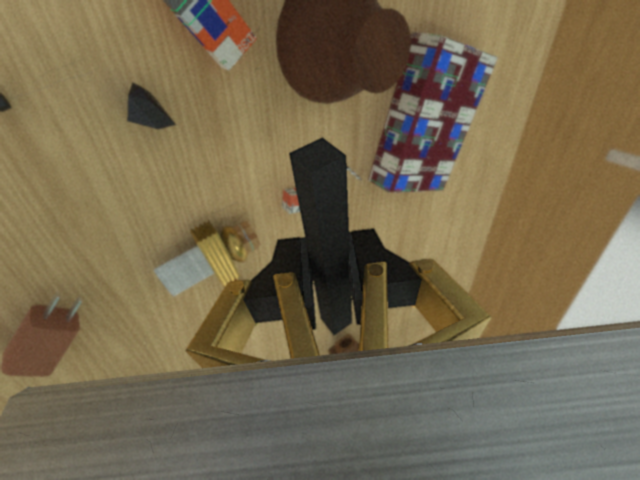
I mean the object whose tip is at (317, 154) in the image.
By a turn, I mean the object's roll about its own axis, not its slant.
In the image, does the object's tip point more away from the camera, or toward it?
Toward

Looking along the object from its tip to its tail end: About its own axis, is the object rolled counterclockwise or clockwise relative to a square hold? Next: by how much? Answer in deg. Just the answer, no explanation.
30° counterclockwise

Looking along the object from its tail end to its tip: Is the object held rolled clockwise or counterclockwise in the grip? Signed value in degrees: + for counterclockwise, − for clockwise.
-30
